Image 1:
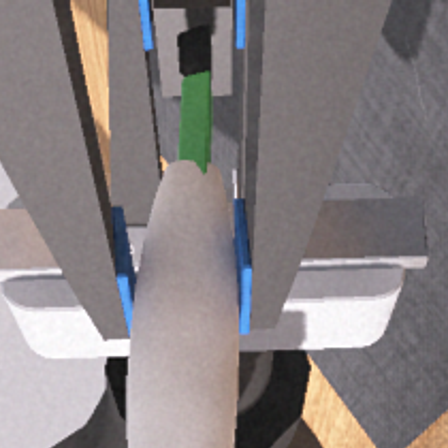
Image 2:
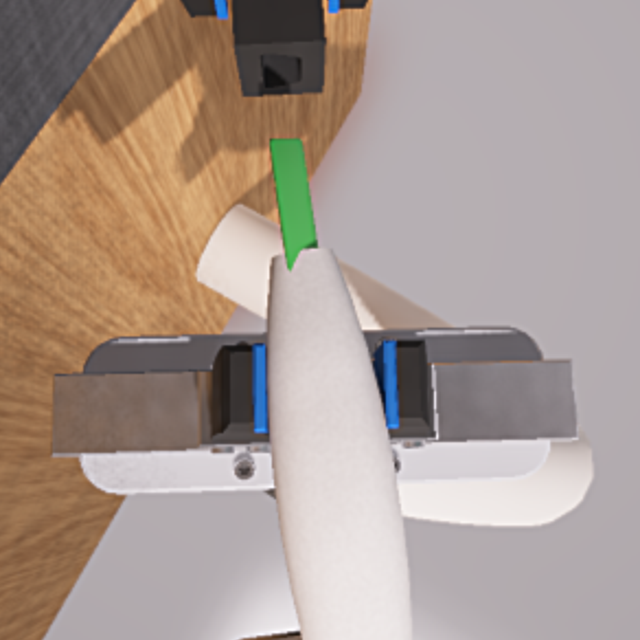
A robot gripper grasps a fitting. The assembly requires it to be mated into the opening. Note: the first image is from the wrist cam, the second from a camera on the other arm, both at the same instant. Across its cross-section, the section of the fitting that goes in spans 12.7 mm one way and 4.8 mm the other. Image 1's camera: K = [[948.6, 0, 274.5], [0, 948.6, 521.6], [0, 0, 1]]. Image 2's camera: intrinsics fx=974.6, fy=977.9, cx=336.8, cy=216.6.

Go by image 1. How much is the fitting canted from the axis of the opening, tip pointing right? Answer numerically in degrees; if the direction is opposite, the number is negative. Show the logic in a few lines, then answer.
Tip at (197, 96)
50 mm back along its center line: (184, 373)
If it were straight, that would be at (211, 373)
The difference has a component of 26.4 px left
At about 6.55 px/mm, that's 26.4 / 6.55 = 4.0 mm
Its back end leans asin(4.0 / 50) = 5° that way, so its tip points right
So: 5
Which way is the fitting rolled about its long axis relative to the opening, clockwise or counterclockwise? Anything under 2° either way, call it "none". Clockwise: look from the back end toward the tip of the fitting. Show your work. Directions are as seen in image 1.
Across its tip, its midline runs from (183, 96) to (211, 97)
Matched to the opening, that would run from (183, 96) to (211, 97)
So it's rolled about 0°
So: none
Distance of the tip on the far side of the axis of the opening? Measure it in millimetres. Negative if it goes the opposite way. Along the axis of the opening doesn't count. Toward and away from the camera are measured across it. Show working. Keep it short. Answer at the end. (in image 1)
Image 1: tip at (197, 96), opening at (195, 54)
Image 2: tip at (286, 148), opening at (281, 70)
Let g be the gap along the axis, d the offset away from image 1's camera, and s the offset to the right in image 1
s ≈ 0.1 mm
In image 1 it looks 6.3 mm out along the axis: 0.75 g + 0.66 d = 6.3
In image 2 it looks 11.4 mm out along the axis: 0.93 g - 0.37 d = 11.4
Solving: g = 11.1 mm, d = -3.0 mm
So: -3.0
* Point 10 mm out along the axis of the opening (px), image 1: (197, 103)
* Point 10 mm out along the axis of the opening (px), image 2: (285, 135)
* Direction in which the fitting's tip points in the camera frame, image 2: [-0.15, -0.97, 0.21]
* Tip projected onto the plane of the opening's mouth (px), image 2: (281, 78)
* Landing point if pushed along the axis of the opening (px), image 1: (194, 41)
